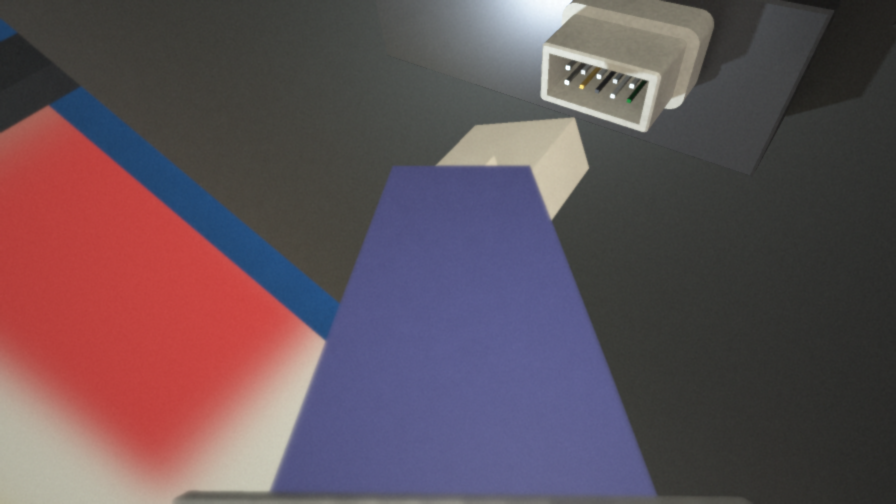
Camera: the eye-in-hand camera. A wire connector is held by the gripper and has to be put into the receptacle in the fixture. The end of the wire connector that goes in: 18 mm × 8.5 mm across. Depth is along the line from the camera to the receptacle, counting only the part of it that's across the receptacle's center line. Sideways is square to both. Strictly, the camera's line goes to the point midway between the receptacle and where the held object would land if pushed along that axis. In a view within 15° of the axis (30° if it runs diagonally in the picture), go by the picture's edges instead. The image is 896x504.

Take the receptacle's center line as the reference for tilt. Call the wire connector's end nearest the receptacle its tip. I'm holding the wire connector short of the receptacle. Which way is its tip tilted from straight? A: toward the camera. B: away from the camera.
B
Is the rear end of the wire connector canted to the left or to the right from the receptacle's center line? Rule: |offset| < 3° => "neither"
neither
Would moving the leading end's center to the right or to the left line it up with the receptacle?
Right
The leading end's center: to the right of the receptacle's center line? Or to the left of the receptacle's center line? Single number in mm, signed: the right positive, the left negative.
-2
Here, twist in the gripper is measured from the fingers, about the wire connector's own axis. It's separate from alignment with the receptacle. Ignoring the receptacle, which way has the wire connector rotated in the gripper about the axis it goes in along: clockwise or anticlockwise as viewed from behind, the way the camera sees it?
anticlockwise
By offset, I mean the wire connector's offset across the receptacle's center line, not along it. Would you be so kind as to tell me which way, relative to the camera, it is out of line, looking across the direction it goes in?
Toward the camera
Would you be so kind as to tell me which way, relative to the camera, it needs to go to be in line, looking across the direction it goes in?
Away from the camera
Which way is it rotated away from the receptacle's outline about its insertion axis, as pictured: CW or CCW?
CCW
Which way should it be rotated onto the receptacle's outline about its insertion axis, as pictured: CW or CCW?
CW
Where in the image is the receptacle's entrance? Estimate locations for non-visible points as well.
[593, 88]
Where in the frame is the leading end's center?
[530, 144]
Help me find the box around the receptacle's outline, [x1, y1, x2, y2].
[546, 53, 649, 124]
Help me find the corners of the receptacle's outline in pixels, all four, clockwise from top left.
[549, 53], [649, 80], [639, 124], [546, 95]
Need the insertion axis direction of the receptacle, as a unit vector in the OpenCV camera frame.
[0.59, -0.67, 0.44]
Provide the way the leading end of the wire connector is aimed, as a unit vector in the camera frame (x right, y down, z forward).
[0.55, -0.66, 0.51]
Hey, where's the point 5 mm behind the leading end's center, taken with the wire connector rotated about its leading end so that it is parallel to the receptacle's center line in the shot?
[513, 163]
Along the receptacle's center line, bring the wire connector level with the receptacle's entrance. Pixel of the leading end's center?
[589, 78]
